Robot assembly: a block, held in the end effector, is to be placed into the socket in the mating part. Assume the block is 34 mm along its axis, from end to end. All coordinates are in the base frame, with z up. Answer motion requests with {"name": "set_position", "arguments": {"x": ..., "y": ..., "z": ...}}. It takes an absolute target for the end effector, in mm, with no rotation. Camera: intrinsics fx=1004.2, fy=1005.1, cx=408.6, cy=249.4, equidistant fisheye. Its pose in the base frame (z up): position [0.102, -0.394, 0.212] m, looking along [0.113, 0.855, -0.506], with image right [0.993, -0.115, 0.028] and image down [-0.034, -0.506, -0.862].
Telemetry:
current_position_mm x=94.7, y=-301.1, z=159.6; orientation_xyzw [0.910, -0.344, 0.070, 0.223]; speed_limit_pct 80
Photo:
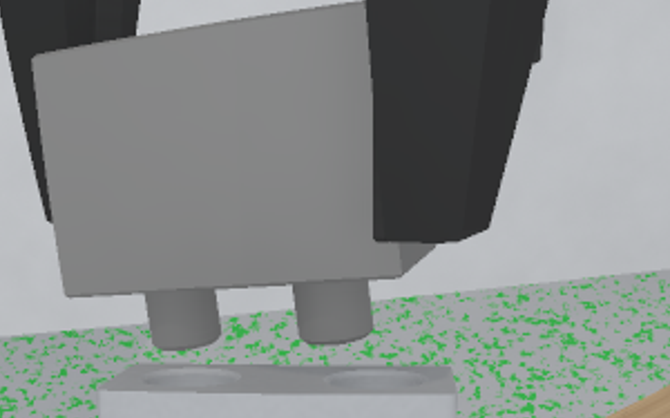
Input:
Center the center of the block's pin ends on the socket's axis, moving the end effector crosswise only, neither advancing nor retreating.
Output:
{"name": "set_position", "arguments": {"x": 97.2, "y": -314.7, "z": 166.5}}
